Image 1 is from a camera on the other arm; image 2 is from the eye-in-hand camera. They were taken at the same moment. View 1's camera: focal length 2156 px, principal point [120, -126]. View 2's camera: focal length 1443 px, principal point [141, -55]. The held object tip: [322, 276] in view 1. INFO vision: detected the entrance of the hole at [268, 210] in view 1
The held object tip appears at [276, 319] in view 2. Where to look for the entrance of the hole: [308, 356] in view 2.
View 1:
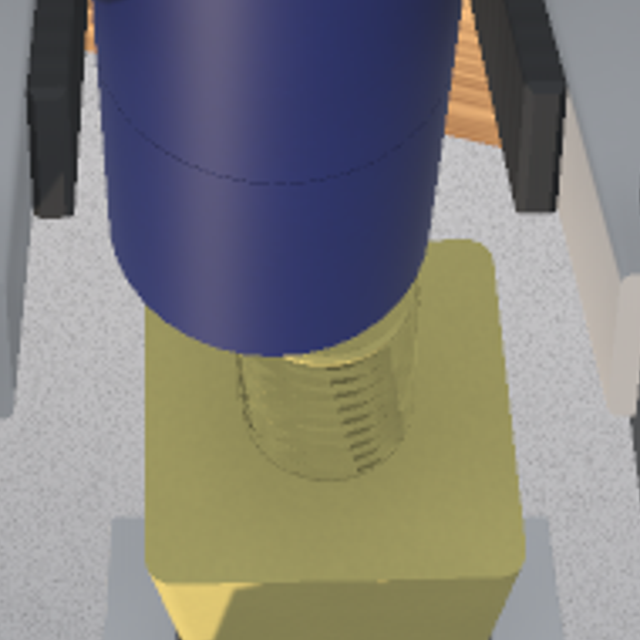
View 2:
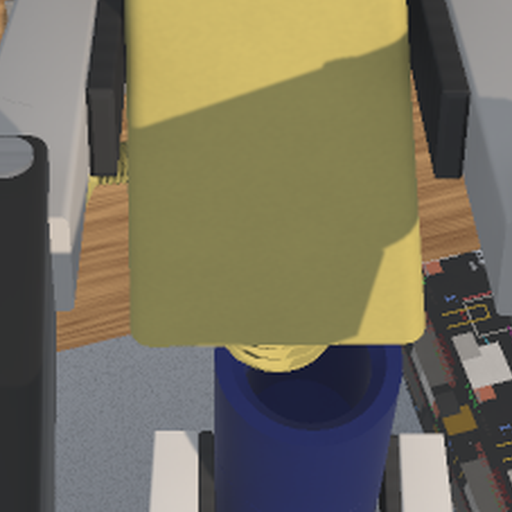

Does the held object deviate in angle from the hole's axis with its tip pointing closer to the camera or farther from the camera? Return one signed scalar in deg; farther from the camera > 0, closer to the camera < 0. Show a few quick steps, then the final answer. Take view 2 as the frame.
Tip at [276, 319]
50 mm back along its center line: [267, 77]
If it were straight, that would be at [290, 79]
The difference has a component of 0.1 px closer to the camera
At about 7.42 px/mm, that's 0.1 / 7.42 = 0.0 mm
Its tail end leans asin(0.0 / 50) = 0° that way
So: 0

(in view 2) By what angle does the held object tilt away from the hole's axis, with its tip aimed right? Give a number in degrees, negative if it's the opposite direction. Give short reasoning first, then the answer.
Tip at [276, 319]
50 mm back along its center line: [267, 77]
If it were straight, that would be at [290, 79]
The difference has a component of 23.3 px left
At about 9.52 px/mm, that's 23.3 / 9.52 = 2.4 mm
Its tail end leans asin(2.4 / 50) = 3° that way, so its tip points right
So: 3

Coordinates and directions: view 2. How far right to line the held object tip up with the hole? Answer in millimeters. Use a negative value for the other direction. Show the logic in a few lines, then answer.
Tip at [276, 319], hole at [308, 356]
Gap along the axis ≈ 10.2 mm
Pushed straight in, it lands at [273, 357]
Its miss has a component of 34.2 px left
Scale that way ≈ 7.44 px/mm
Offset = 34.2 / 7.44 = 4.6 mm
So: 4.6
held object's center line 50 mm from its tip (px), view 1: [329, 523]
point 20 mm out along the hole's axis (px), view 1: [264, 332]
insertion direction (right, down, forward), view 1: [-0.04, -0.64, -0.76]
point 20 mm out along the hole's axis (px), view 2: [315, 278]
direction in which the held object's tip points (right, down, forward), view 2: [0.09, 0.70, 0.71]
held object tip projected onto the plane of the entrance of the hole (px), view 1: [327, 211]
